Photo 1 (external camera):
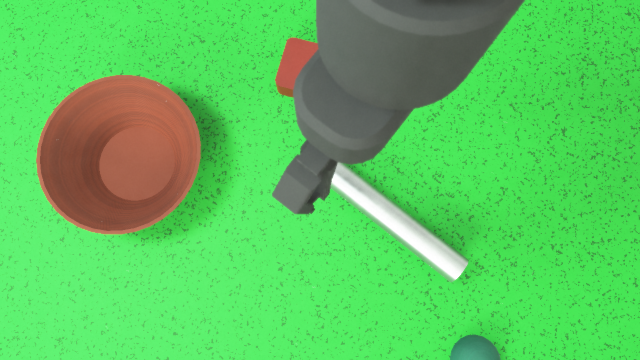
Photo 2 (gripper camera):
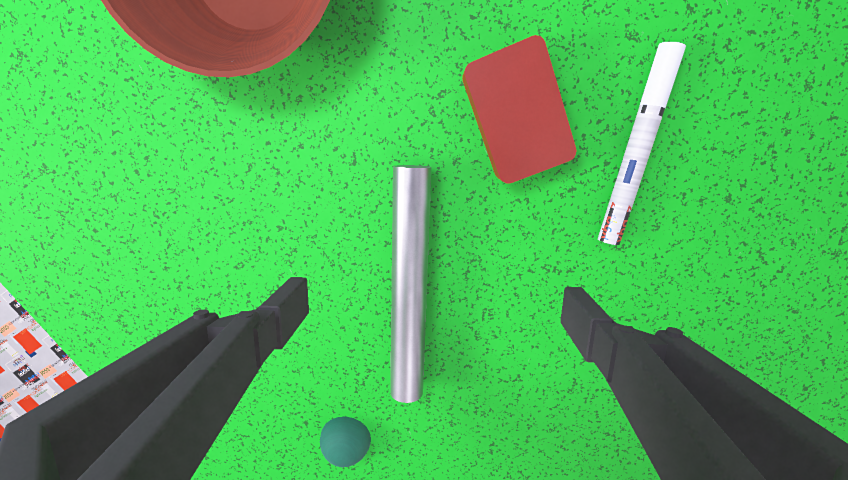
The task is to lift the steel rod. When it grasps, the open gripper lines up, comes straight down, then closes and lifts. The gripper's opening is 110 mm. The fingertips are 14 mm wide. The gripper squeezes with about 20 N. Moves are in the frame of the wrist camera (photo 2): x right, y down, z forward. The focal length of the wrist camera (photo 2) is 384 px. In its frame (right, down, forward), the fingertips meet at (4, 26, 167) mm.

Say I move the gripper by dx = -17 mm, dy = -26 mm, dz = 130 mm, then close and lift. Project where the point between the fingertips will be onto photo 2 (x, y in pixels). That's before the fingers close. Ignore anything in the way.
(407, 240)

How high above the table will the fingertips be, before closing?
13 mm

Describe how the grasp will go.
It swings in the fingers, since they grip too far from its center of mass.
